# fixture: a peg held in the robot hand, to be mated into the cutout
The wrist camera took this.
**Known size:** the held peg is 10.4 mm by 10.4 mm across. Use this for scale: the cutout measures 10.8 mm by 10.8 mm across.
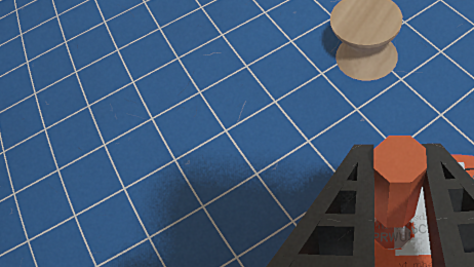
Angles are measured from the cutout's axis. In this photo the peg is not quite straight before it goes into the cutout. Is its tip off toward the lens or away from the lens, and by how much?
Away from the lens, 4°
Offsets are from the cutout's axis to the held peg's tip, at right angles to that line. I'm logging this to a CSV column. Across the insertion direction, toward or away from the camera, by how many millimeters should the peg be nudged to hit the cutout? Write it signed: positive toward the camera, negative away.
1.6
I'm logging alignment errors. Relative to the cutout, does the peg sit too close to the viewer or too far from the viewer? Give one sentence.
It sits too far from the viewer.
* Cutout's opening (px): (392, 229)
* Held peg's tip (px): (394, 208)
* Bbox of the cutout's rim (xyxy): [373, 212, 412, 247]
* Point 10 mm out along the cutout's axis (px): (394, 217)
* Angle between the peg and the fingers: 58°
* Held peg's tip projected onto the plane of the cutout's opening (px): (392, 224)
